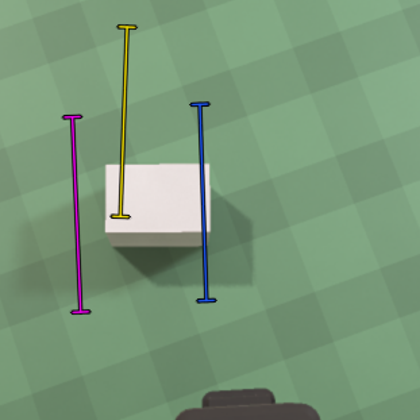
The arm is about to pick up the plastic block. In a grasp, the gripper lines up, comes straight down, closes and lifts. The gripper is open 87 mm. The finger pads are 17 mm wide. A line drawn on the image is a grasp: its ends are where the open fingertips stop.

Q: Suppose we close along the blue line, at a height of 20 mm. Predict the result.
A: It's held firmly, and lifts cleanly.
